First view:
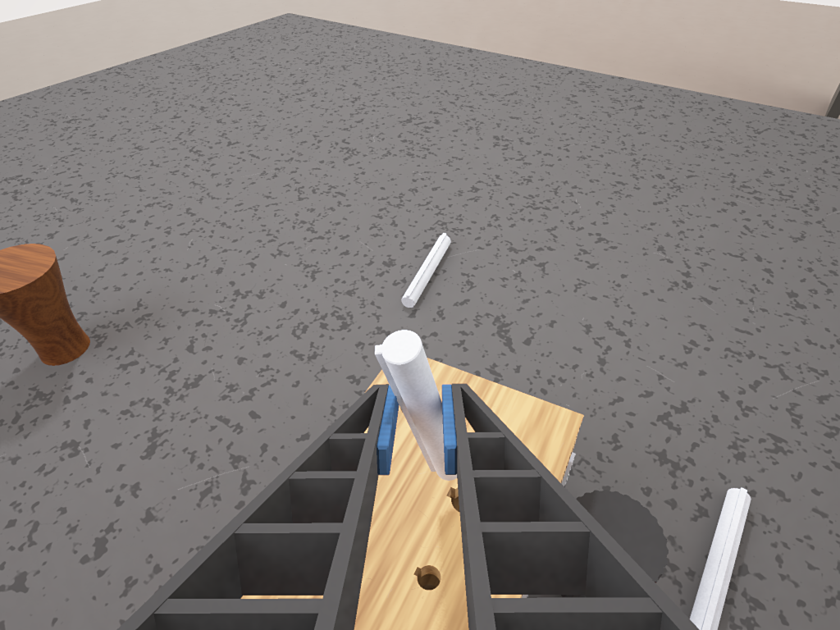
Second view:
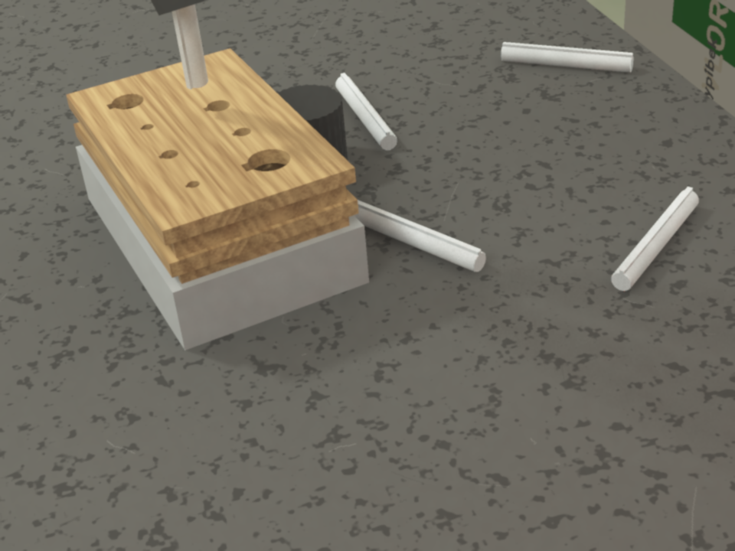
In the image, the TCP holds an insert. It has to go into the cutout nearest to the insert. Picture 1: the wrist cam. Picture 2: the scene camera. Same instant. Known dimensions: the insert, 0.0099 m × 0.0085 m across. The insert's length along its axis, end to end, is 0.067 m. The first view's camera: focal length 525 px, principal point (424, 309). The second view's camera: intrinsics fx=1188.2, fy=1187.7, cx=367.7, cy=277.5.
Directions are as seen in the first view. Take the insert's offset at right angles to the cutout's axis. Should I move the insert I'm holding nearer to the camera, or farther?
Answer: I should move it nearer.

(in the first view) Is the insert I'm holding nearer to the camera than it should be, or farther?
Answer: It's farther than it should be.

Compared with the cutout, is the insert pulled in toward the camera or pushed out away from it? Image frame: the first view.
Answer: Pushed out

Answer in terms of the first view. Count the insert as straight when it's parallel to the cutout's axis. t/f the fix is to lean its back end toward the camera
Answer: false

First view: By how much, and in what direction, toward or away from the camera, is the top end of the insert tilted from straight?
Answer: 10° toward the camera

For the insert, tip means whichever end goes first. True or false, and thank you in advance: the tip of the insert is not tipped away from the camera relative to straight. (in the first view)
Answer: False

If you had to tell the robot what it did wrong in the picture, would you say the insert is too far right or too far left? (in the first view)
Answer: I'd say it's too far left.

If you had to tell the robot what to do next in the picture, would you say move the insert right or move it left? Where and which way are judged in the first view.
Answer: I'd say move it right.

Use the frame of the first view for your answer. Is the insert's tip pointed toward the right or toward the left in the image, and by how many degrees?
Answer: Toward the right, 9°

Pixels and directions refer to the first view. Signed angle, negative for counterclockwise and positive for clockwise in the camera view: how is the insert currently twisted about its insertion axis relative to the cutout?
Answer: -27°

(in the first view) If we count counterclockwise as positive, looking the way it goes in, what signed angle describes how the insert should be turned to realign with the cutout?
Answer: -27°
